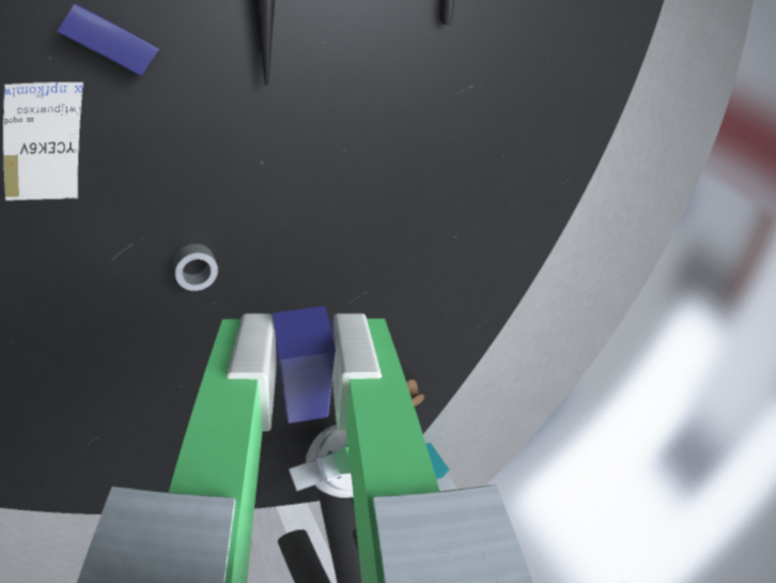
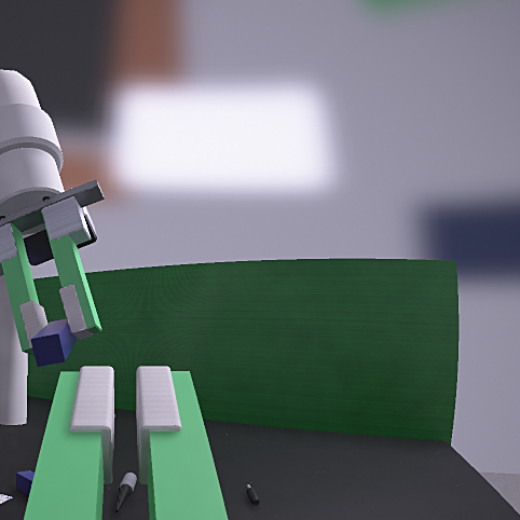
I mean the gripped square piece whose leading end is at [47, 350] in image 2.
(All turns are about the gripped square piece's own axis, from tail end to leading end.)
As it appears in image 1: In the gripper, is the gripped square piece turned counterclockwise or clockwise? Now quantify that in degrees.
9° counterclockwise
